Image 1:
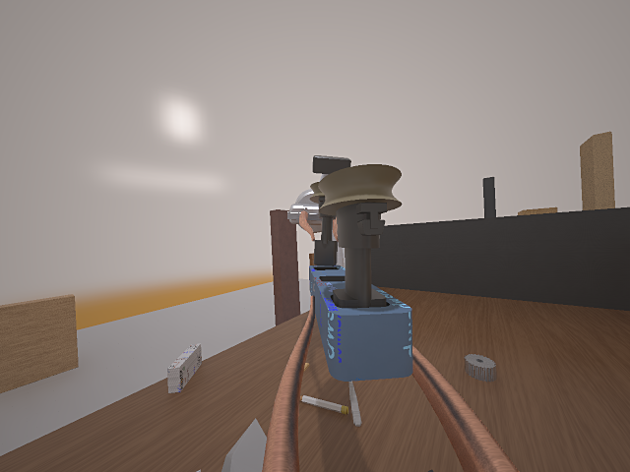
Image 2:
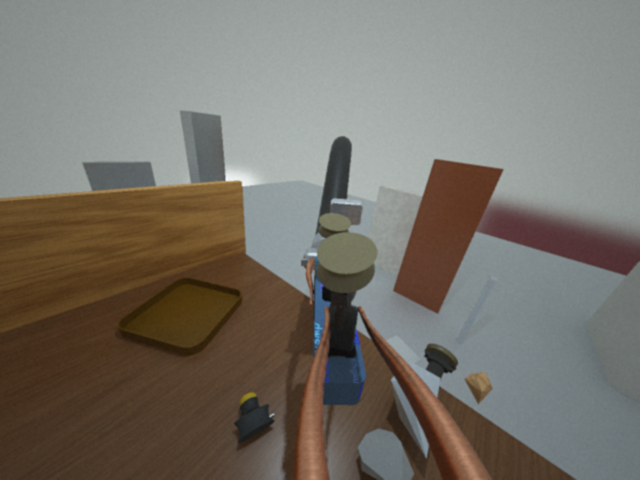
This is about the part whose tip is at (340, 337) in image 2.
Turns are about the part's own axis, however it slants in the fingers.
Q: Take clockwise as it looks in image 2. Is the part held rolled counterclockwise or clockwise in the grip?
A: Clockwise
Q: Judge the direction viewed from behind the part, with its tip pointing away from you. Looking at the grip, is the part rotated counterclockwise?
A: No
